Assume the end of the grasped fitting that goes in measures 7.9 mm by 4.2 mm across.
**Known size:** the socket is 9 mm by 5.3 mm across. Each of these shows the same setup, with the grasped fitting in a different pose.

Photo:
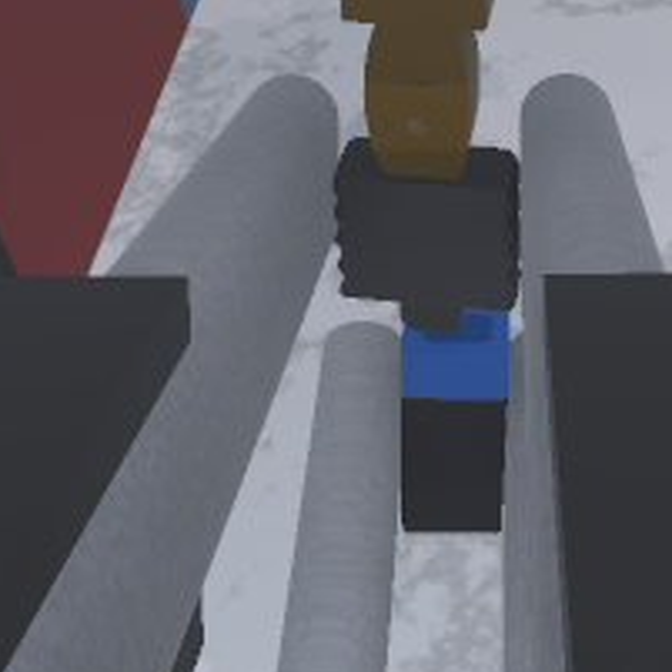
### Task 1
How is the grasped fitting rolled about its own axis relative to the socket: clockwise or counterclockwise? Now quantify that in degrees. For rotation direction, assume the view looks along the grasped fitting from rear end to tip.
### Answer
Clockwise, 8 degrees
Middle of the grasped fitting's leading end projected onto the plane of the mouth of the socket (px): [432, 338]

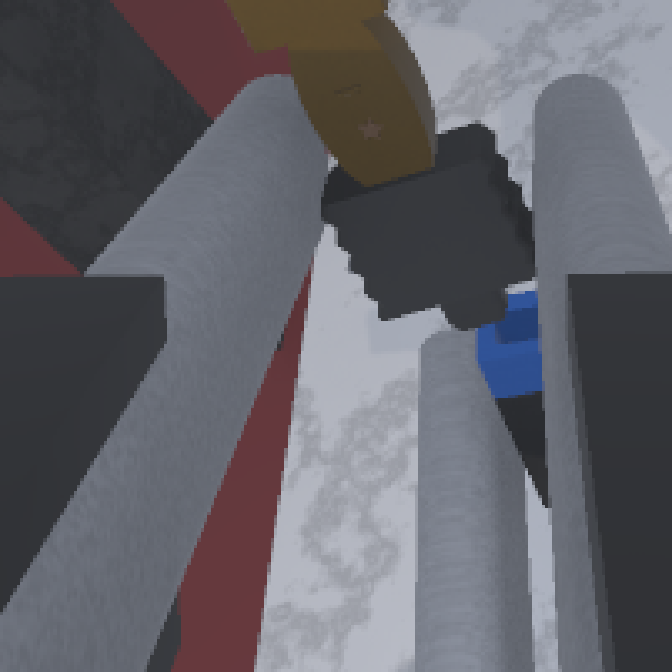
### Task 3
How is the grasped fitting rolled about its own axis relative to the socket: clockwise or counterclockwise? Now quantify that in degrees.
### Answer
0 degrees
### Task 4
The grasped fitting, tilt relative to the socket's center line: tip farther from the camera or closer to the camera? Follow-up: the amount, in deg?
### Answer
Closer, 9 degrees
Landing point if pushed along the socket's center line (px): [499, 354]

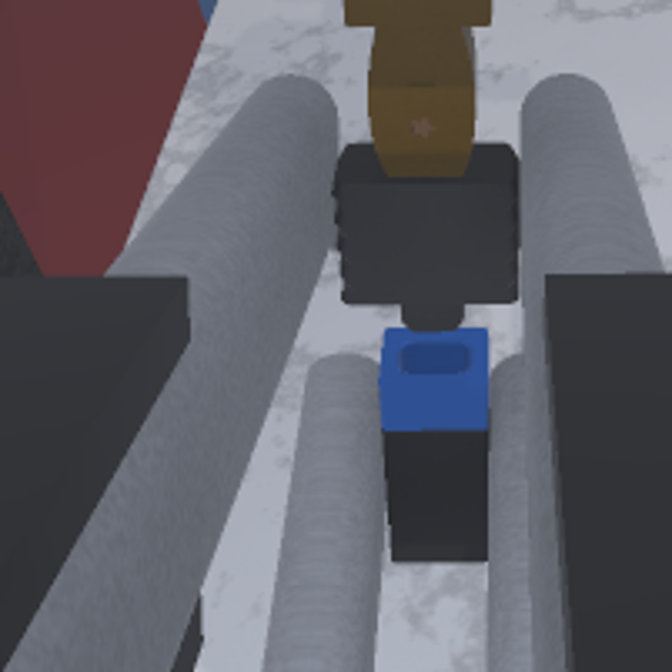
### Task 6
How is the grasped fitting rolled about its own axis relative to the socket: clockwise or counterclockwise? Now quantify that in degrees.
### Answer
0 degrees
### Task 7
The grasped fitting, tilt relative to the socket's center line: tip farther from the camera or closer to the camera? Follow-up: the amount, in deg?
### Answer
0 degrees
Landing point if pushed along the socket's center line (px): [434, 356]

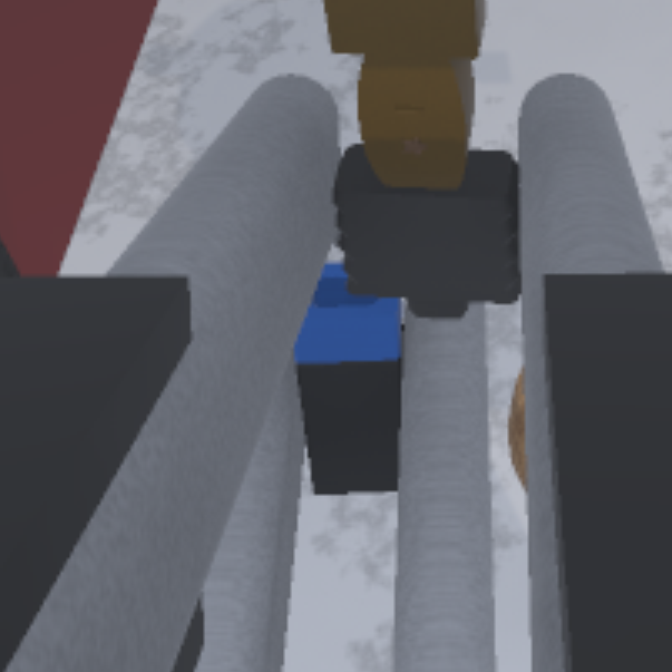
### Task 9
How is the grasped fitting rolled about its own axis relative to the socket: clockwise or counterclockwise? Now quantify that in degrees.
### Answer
Clockwise, 8 degrees
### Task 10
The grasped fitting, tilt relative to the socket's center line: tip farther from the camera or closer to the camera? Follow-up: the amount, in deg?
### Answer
Farther, 6 degrees
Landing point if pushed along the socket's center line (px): [439, 310]

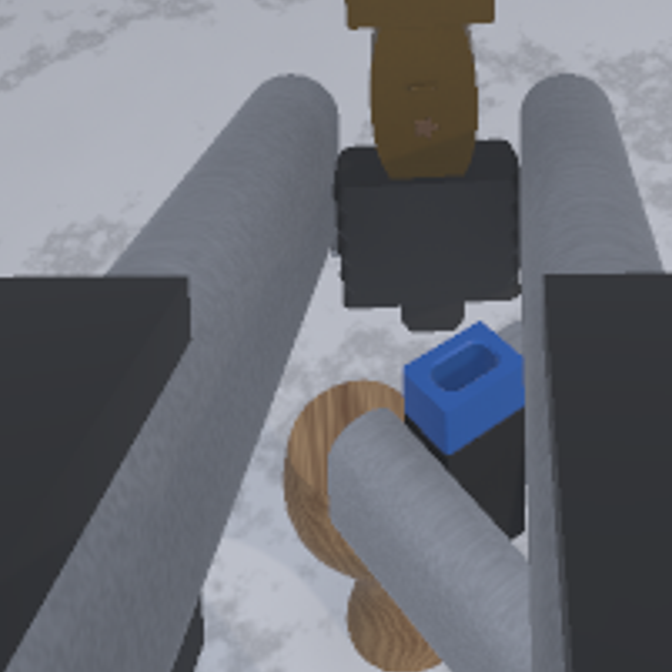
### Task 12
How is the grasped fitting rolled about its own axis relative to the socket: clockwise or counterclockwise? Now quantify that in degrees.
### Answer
Clockwise, 36 degrees
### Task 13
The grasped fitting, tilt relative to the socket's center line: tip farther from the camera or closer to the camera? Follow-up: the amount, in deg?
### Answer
0 degrees
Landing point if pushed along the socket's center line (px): [436, 388]

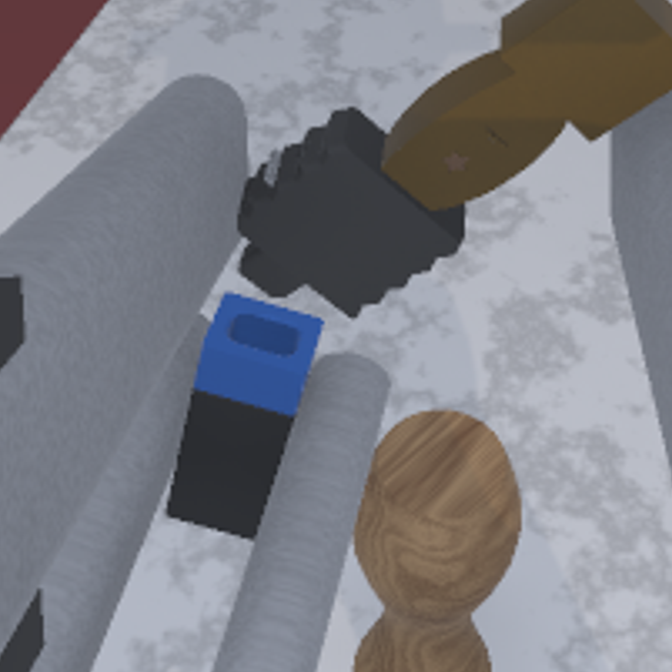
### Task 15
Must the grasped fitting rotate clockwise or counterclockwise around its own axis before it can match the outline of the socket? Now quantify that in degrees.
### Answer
Clockwise, 7 degrees
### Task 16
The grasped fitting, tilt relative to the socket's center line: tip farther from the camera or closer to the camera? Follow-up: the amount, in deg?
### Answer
Farther, 1 degree
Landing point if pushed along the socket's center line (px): [242, 344]

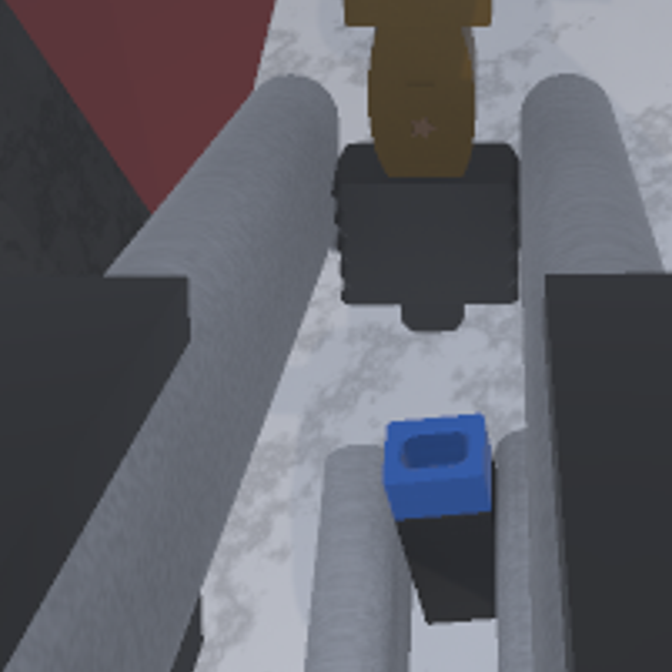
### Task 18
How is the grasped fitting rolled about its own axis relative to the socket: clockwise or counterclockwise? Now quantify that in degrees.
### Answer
0 degrees
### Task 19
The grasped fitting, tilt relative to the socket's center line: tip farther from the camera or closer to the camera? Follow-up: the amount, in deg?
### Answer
Closer, 2 degrees
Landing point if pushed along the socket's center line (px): [463, 444]
